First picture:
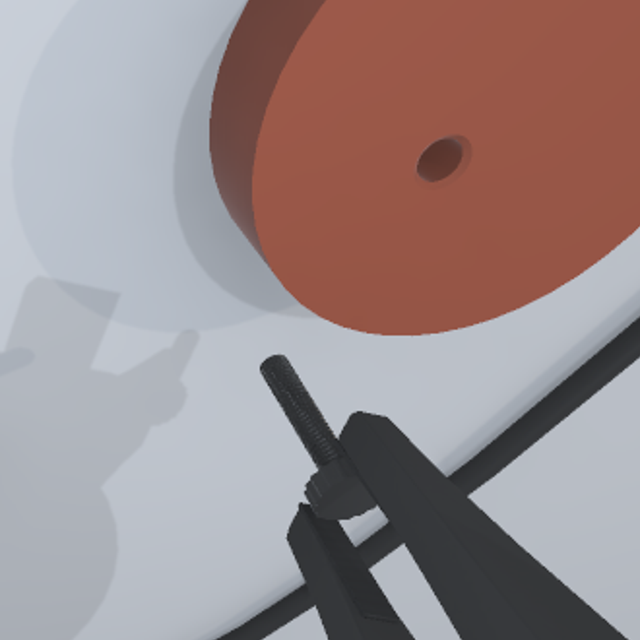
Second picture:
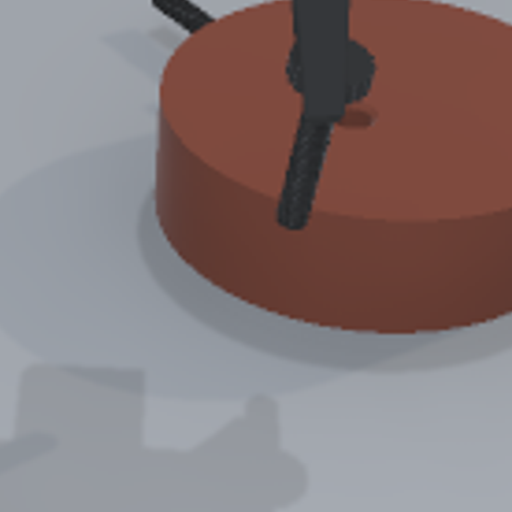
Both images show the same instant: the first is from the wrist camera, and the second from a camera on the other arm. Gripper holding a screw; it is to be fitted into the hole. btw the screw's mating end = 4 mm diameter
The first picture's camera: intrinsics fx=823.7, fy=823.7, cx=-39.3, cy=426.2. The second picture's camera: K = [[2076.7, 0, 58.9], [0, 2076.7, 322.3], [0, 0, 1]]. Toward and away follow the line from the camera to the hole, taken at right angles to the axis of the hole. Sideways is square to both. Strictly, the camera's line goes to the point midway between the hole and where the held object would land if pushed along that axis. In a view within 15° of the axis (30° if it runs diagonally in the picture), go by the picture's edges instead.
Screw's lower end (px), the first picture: (272, 364)
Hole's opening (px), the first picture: (442, 162)
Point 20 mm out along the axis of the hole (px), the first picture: (544, 235)
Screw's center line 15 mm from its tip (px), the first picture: (321, 443)
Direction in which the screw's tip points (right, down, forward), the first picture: [-0.15, -0.72, 0.67]
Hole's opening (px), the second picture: (352, 114)
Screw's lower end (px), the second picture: (291, 220)
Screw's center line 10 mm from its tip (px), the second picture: (308, 154)
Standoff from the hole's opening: 3.3 mm
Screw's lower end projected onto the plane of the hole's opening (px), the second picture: (289, 242)
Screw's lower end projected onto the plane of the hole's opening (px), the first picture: (264, 351)
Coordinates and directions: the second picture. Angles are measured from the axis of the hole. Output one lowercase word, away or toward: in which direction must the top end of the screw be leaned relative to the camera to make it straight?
away
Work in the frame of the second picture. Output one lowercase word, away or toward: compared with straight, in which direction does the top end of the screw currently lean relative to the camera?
toward
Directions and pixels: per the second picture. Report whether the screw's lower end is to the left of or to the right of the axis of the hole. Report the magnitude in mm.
6.1 mm left
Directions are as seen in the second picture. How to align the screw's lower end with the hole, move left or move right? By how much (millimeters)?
6.1 mm right
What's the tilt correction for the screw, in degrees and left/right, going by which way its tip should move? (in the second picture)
7° right
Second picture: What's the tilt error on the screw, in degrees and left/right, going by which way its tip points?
7° left
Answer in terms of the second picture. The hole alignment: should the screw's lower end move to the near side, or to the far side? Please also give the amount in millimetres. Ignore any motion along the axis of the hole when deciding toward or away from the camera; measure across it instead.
30.6 mm to the far side
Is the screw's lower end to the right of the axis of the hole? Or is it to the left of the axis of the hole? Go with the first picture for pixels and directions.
Left
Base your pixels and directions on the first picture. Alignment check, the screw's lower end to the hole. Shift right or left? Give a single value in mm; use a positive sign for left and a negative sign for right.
-30.7
